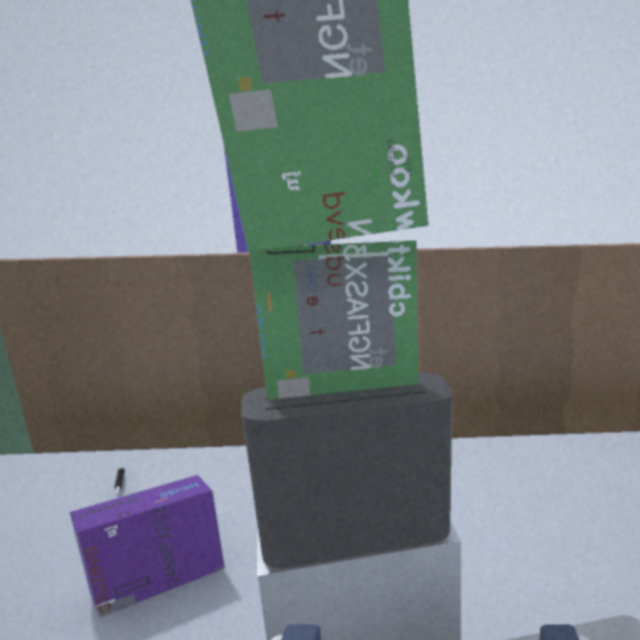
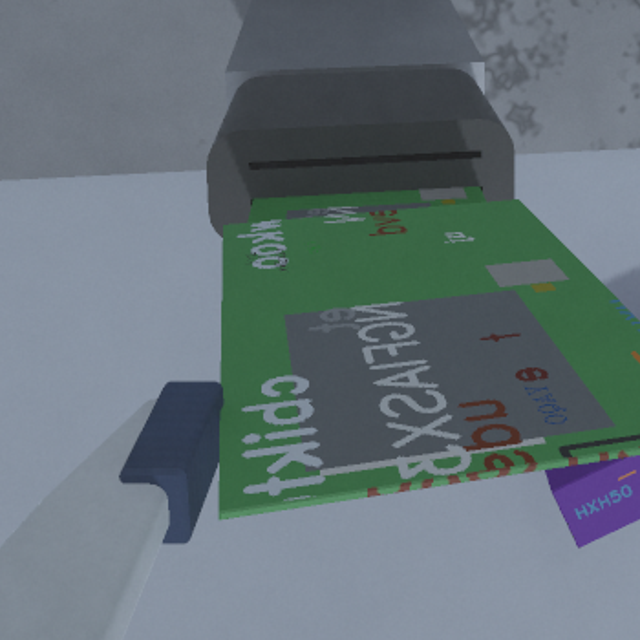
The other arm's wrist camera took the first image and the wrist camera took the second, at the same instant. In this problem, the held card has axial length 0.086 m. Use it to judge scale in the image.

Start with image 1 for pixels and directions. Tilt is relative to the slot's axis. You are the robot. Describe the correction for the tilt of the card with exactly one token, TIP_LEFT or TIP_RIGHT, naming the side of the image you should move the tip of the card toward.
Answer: TIP_LEFT
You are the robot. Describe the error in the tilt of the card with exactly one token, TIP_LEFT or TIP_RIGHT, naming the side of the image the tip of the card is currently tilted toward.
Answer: TIP_RIGHT
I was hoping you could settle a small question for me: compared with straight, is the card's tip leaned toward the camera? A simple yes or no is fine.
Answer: No
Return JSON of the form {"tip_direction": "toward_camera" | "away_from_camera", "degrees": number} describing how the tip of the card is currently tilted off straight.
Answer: {"tip_direction": "away_from_camera", "degrees": 3.1}
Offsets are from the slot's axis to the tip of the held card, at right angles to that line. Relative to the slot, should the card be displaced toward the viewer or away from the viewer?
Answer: Away from the viewer
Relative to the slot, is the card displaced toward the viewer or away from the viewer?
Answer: Toward the viewer
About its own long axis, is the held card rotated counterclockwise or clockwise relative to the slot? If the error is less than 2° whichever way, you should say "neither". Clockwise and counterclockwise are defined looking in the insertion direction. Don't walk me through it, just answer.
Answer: neither
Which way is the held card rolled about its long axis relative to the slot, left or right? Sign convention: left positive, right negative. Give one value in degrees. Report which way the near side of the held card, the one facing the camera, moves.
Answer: 0.3
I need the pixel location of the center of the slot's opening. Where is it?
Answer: (348, 400)
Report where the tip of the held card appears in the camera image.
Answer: (341, 238)
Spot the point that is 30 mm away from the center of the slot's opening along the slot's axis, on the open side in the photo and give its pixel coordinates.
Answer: (343, 316)
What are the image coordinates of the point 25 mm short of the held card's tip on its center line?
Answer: (326, 148)
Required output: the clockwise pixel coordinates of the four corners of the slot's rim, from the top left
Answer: (267, 407), (423, 391), (424, 393), (267, 410)
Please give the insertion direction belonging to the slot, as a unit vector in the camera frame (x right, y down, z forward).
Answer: [0.00, 0.92, 0.40]
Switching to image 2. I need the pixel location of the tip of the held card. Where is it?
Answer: (376, 213)
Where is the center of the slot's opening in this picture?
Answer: (367, 160)
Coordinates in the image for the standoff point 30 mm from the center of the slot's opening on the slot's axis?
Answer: (372, 202)
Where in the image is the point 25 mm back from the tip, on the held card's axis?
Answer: (398, 260)
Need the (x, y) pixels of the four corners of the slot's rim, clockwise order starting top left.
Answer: (251, 162), (480, 150), (480, 158), (251, 170)
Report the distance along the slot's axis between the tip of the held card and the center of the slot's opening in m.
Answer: 0.056 m
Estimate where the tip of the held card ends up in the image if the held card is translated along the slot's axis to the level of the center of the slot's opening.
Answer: (366, 132)
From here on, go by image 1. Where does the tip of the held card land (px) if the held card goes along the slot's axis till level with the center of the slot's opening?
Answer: (351, 408)
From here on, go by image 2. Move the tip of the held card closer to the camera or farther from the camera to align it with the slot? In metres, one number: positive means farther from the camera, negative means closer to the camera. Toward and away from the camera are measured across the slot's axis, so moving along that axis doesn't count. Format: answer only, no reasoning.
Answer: 0.007
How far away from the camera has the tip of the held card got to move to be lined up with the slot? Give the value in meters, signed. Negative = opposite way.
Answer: 0.007
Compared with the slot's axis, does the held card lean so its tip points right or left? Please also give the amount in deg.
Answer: 6.1° left
